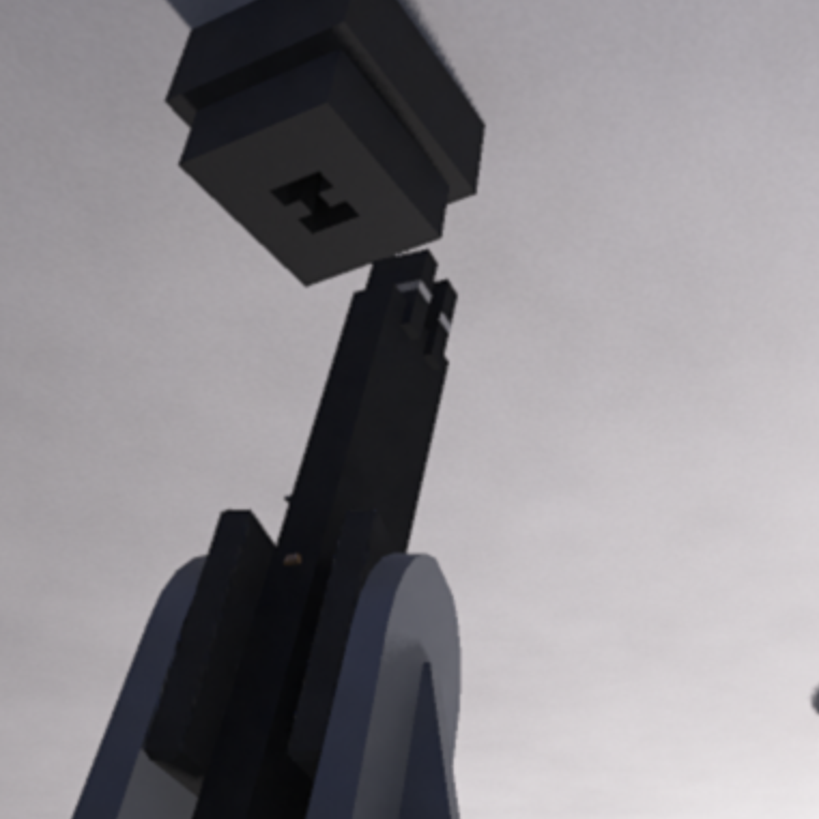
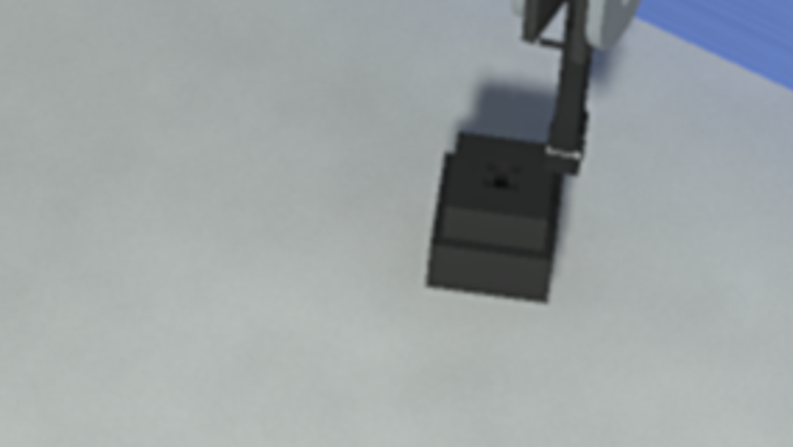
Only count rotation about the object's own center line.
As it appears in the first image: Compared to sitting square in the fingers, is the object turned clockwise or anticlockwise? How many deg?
anticlockwise, 15°
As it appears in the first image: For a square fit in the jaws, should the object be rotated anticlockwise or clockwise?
clockwise
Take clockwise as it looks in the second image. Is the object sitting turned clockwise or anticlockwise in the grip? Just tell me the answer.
anticlockwise
